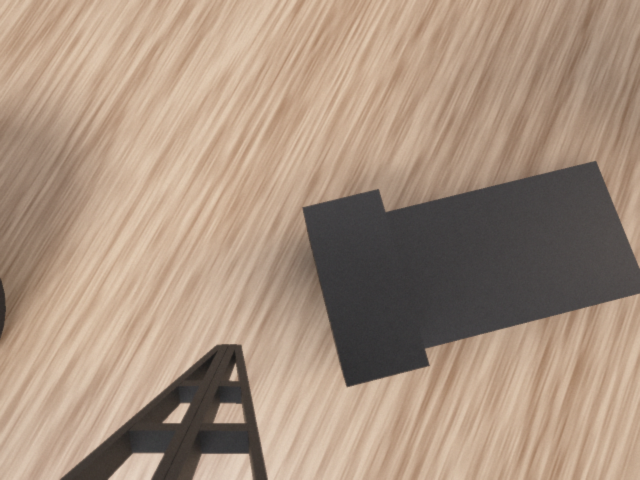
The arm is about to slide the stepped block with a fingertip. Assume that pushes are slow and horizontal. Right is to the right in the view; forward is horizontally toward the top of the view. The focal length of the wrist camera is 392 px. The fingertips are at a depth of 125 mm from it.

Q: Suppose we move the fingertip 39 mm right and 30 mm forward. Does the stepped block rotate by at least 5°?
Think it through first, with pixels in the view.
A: The push goes from (229, 350) to (350, 258).
In the view, it goes mostly right.
The center of mass is at (432, 270). Projected to the push's height, it's at (454, 262).
The push's line passes above the center of mass.
Pushing right, above the center of mass, turns it clockwise.
Answer: Yes

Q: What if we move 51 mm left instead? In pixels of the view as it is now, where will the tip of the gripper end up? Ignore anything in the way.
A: (68, 350)
